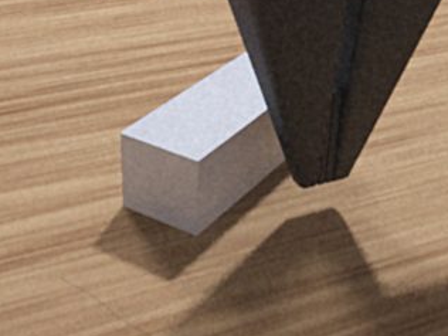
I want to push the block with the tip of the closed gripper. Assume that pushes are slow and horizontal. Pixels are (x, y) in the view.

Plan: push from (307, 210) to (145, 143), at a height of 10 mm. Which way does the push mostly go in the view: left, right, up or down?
left

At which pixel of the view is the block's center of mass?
(225, 134)

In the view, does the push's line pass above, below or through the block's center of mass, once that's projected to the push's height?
Below it

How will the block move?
It slides, and turns clockwise by about 50° (seen from above).
